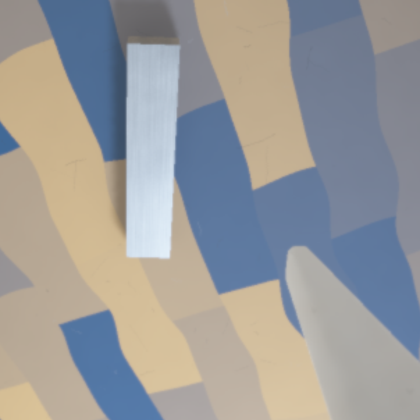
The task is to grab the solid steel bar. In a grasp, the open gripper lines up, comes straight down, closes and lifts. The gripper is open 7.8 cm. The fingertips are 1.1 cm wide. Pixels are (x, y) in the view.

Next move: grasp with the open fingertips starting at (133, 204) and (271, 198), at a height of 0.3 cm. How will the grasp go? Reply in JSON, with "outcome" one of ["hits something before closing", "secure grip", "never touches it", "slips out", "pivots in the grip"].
{"outcome": "hits something before closing"}
